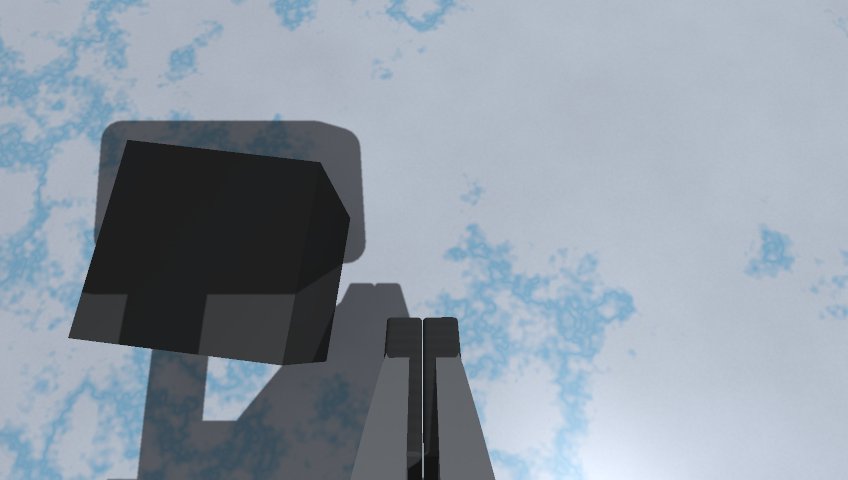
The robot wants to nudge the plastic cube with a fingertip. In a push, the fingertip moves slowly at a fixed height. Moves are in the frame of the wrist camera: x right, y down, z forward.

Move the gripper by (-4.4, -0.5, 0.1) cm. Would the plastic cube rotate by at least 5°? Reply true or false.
true
